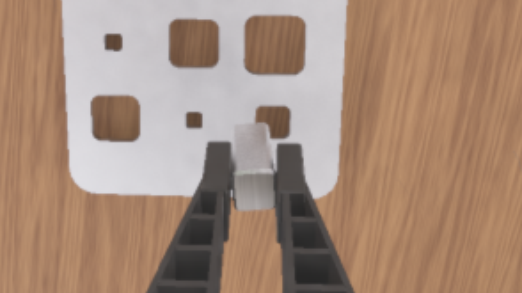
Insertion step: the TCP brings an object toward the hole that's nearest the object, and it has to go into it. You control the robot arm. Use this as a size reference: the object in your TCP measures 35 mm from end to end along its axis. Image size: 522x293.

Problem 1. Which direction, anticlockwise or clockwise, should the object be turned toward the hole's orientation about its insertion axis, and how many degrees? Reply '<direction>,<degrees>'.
clockwise,5.1
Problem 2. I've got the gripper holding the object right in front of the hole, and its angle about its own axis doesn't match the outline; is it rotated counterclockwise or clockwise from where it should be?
It's rotated 5.1° counterclockwise from where it should be.
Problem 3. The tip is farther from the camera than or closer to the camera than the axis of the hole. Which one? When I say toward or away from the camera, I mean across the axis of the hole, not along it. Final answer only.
closer
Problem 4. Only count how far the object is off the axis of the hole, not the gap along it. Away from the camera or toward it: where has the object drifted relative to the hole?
Toward it
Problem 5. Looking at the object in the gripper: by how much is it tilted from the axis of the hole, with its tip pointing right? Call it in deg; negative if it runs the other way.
-2.2
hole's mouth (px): [272, 122]
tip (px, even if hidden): [251, 139]
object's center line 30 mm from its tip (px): [253, 183]
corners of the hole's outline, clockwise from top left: [255, 105], [291, 105], [290, 139], [254, 138]
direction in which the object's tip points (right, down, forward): [-0.01, -0.19, 0.98]
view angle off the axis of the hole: 21.4 degrees
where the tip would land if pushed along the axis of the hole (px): [252, 110]
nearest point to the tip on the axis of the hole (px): [274, 153]
